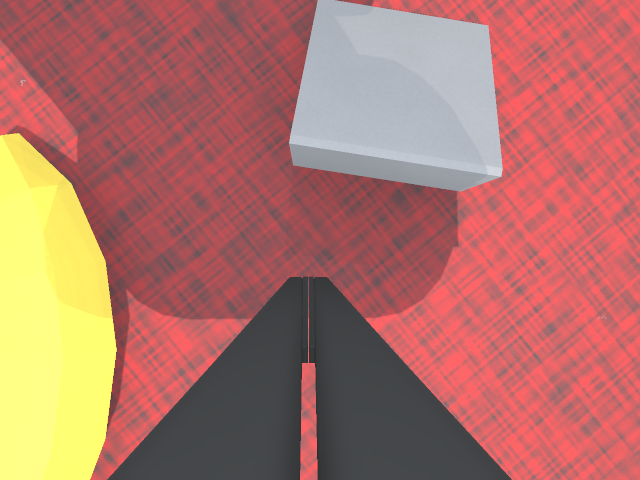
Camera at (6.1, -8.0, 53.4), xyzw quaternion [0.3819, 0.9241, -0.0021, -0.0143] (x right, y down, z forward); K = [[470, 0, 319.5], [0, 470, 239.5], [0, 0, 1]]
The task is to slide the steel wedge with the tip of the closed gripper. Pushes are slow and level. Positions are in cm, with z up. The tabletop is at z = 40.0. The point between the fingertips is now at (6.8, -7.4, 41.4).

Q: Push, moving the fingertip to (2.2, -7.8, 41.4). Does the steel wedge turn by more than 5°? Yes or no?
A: Yes

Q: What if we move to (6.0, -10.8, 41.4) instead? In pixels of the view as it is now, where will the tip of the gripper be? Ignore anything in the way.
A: (234, 168)

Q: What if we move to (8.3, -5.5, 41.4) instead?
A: (316, 378)

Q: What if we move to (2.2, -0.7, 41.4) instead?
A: (614, 341)

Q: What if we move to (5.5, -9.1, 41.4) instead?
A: (295, 200)
